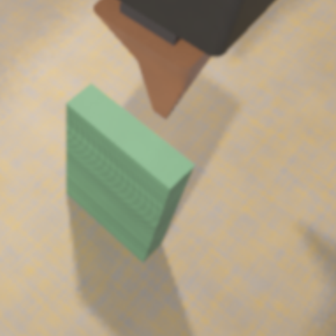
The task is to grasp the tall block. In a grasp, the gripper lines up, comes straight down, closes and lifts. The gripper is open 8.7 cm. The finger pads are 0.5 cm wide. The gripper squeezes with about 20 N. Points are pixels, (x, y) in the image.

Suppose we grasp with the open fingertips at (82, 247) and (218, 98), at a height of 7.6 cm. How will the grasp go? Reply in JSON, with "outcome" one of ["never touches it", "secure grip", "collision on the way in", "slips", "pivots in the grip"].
{"outcome": "secure grip"}
